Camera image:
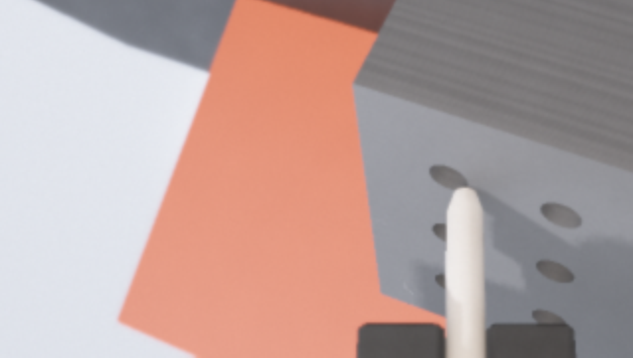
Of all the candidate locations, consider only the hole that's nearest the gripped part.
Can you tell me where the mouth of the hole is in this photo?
(448, 177)
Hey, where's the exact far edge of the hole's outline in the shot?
(444, 187)
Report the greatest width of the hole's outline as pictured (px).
42 px
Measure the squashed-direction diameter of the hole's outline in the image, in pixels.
20 px
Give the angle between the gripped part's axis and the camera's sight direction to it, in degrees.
58.1°
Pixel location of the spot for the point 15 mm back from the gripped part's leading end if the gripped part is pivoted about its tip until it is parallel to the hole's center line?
(415, 314)
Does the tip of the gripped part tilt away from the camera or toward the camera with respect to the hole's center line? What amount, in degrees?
away, 6.9°
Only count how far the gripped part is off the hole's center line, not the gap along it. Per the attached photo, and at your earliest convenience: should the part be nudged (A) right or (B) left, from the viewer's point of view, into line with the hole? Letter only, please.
B
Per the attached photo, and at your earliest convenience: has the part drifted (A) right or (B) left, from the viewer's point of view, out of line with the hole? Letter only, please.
A
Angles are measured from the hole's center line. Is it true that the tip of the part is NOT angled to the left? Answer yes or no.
no
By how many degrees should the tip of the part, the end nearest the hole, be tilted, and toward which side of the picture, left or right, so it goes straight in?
19.6° to the right
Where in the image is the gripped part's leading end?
(465, 194)
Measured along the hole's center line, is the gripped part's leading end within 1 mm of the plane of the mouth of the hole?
yes
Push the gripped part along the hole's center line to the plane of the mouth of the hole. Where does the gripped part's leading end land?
(467, 189)
